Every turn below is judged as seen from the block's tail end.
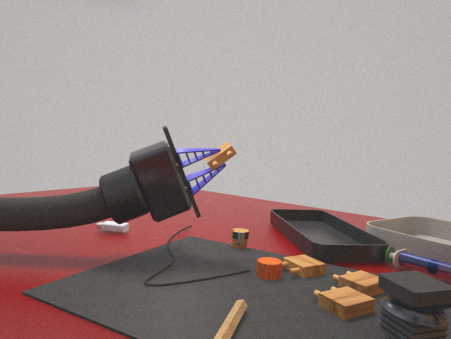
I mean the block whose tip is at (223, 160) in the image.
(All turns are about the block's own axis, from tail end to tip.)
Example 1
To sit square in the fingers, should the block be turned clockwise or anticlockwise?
Anticlockwise
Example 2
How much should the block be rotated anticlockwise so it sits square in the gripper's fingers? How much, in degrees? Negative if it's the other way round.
15
